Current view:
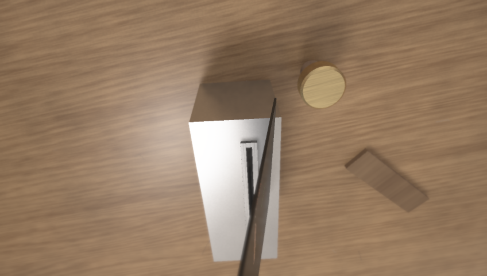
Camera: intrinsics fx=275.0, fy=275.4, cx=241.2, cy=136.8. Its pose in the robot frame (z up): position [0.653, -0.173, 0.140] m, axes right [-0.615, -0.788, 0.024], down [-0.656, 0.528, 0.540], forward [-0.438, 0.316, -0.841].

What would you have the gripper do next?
Tilt the held object's back end 12° right, pivoting on its leading end. Roll it 3° counterclockwise, as seen from its back end. Shift the held object 11.4 mm left and 23.3 mm away from the camera. Then guide it straight in.

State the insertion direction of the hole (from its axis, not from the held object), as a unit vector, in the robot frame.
[0.00, 0.00, -1.00]

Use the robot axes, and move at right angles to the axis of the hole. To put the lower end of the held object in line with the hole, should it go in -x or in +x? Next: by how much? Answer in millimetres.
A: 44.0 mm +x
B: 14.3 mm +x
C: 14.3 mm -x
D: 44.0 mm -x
C

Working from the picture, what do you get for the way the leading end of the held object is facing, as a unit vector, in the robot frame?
[-0.12, -0.17, -0.98]
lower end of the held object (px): (271, 155)
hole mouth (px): (251, 195)
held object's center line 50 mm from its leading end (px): (254, 260)
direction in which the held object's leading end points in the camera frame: [0.18, -0.53, 0.83]
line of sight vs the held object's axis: 37°
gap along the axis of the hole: 1.5 mm
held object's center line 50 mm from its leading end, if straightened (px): (292, 263)
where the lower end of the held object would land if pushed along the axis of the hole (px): (271, 153)
